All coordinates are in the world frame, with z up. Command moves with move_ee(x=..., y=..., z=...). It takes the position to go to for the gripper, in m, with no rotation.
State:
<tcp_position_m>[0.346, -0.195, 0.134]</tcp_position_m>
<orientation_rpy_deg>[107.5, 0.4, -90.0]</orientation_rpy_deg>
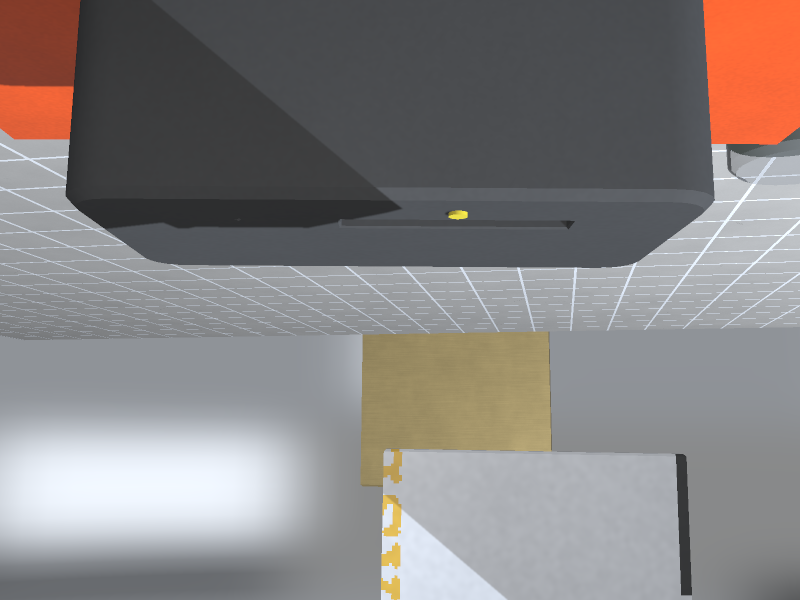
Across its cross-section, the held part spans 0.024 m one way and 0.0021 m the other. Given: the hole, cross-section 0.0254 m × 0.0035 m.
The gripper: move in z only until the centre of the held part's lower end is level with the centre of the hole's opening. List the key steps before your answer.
Now at [0.346, -0.195, 0.134]
Move by [0.000, 0.000, -0.024]
x: 0.346 + 0.000 = 0.346
y: -0.195 + 0.000 = -0.195
z: 0.134 - 0.024 = 0.110
Answer: move_ee(x=0.346, y=-0.195, z=0.110)
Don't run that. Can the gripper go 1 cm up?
move_ee(x=0.346, y=-0.195, z=0.144)
